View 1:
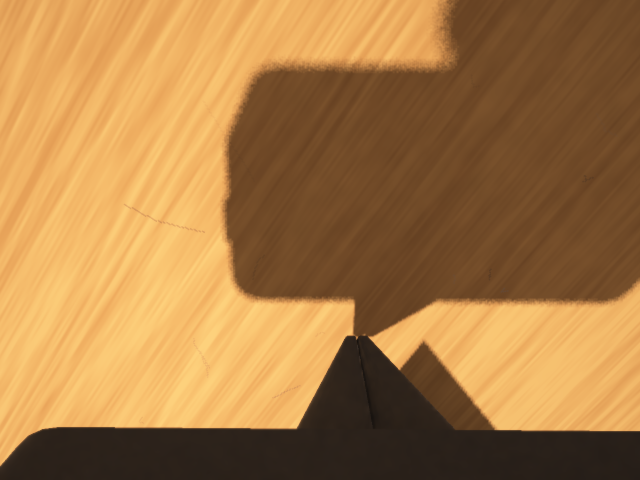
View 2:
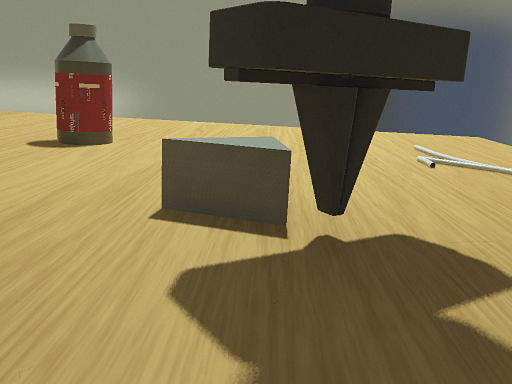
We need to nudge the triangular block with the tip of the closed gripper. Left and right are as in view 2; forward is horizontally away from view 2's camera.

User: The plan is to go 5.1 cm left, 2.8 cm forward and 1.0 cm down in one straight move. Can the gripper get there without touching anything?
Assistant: No.
